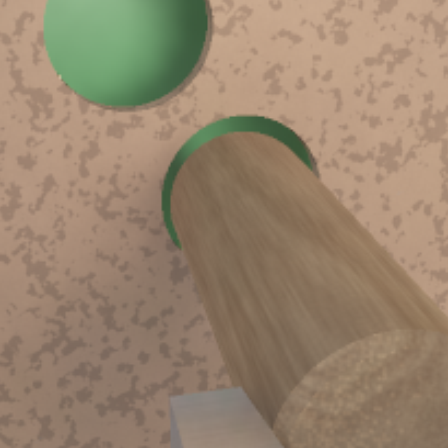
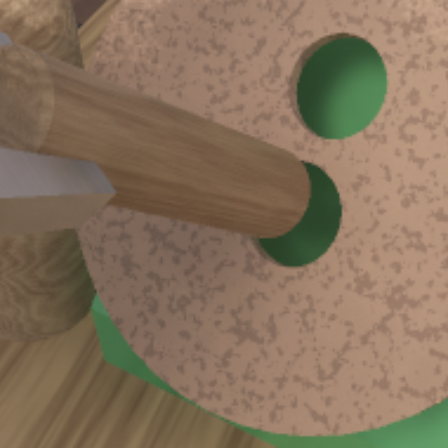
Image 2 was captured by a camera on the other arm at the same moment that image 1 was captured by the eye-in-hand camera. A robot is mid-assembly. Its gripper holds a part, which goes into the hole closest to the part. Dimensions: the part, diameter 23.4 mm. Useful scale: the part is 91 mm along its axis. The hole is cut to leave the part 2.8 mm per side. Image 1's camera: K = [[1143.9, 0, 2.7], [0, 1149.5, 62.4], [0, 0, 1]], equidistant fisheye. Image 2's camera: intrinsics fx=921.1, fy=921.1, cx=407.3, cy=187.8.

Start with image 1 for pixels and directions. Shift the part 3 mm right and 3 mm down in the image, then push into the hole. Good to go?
Not yet. Swing the part's tail end 4.3° right, pivoting on its tip. Then make that move, and push it straight in.
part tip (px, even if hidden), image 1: (240,200)
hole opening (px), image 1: (242,196)
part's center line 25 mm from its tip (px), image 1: (267,244)
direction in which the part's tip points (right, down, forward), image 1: [0.04, -0.14, 0.99]
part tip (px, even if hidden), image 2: (272,193)
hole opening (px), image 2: (292,213)
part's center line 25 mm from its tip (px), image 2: (217,176)
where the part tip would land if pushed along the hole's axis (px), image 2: (293,197)
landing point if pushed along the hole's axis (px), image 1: (224,182)
